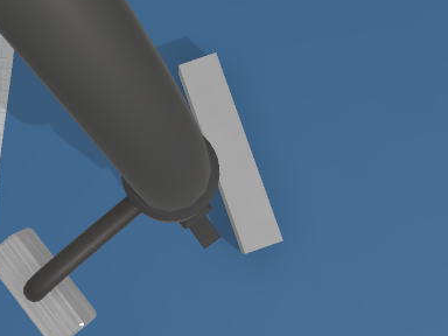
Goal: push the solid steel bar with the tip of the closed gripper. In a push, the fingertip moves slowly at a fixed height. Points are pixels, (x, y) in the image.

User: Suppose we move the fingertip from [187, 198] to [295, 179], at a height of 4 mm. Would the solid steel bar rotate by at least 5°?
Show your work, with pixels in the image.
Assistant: In the image, it goes mostly right.
The center of mass is at [228, 154].
The push's line passes below the center of mass.
Pushing right, below the center of mass, turns it counterclockwise.
Answer: Yes
